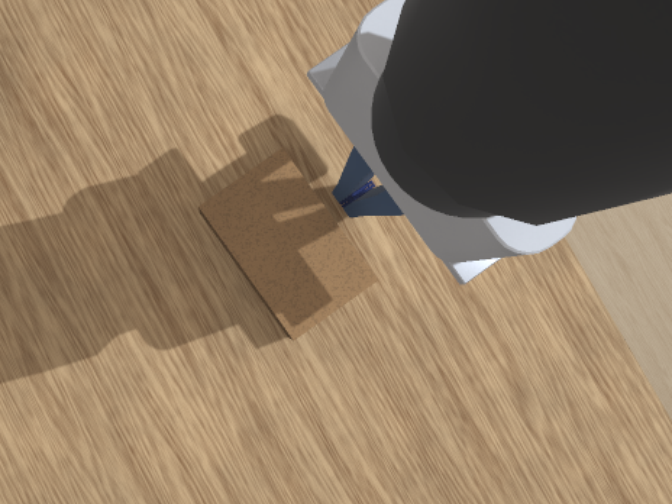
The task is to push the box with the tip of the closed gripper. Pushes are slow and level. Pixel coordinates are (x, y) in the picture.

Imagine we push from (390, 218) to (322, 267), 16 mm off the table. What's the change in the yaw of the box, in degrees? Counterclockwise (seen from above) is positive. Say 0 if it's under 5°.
-17
